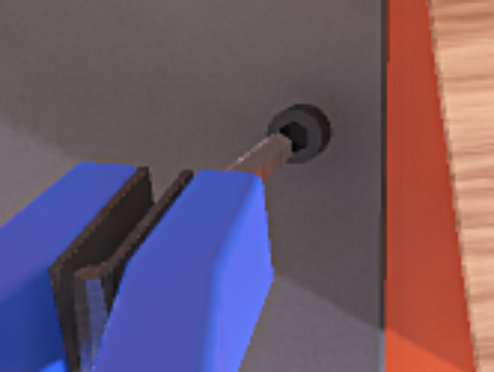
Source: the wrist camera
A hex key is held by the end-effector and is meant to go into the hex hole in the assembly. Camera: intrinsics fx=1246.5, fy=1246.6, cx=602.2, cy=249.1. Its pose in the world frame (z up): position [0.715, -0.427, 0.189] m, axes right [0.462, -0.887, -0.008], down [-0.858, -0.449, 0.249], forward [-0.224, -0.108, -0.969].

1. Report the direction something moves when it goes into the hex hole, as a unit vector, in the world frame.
[0.00, 0.00, -1.00]
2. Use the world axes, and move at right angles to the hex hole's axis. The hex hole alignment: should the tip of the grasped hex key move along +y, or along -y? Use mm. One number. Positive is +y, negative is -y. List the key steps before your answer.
Move right ≈ 0.0 mm, along [0.46, -0.89, 0.00]
Move down in the image ≈ 0.0 mm, along [-0.89, -0.46, 0.00]
y: 0.0 × -0.89 + 0.0 × -0.46 = 0.0 mm
=> 0.0
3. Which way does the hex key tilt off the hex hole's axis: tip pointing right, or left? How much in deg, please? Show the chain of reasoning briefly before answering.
Tip at (279, 147)
50 mm back along its center line: (131, 266)
If it were straight, that would be at (151, 230)
The difference has a component of 23.8 px left
At about 9.81 px/mm, that's 23.8 / 9.81 = 2.4 mm
Its back end leans asin(2.4 / 50) = 3° that way, so its tip points right
=> 3° right
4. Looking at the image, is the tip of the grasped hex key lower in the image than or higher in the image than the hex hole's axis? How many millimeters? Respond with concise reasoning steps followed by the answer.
Tip at (279, 147), hex hole at (294, 136)
Gap along the axis ≈ 8.5 mm
Pushed straight in, it lands at (294, 137)
Its miss has a component of 0.2 px down in the image
Scale that way ≈ 6.77 px/mm
Offset = 0.2 / 6.77 = 0.0 mm
=> 0.0 mm
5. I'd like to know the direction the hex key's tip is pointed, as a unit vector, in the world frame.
[0.09, -0.01, -1.00]
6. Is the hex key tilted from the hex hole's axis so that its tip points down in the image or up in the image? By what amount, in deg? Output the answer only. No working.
4° up
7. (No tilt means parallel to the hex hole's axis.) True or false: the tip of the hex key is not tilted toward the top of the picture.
False
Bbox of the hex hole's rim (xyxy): [280, 121, 308, 152]
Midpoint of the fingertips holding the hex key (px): (175, 225)
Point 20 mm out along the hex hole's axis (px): (256, 161)
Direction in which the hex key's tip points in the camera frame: [0.06, -0.32, 0.95]
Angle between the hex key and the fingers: 11°
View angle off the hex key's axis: 23°
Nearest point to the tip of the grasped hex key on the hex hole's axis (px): (279, 146)
